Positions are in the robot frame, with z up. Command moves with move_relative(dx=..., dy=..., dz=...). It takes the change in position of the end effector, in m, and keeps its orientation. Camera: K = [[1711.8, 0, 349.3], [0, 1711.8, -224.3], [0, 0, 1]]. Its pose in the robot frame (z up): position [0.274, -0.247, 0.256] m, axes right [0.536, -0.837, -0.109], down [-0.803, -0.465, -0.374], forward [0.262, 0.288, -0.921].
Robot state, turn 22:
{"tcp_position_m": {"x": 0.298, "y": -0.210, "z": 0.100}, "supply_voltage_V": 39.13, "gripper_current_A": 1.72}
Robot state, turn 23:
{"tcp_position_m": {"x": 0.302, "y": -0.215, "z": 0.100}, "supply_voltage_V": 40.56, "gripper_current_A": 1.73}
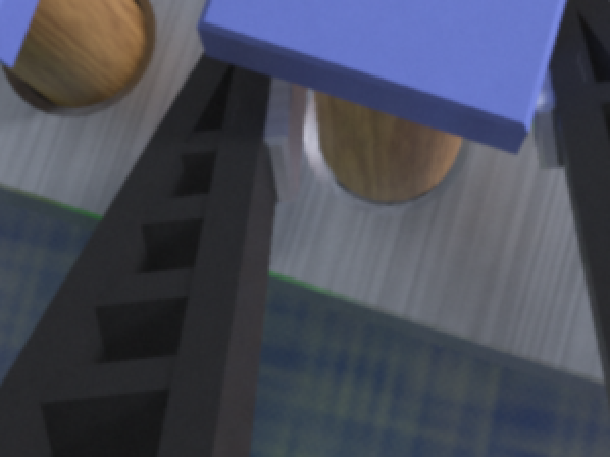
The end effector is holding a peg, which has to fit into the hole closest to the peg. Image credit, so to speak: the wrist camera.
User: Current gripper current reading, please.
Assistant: 1.73 A
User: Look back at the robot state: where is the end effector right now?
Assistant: {"x": 0.302, "y": -0.215, "z": 0.100}
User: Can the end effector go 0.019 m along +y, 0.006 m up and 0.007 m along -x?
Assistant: move_relative(dx=-0.007, dy=0.019, dz=0.006)
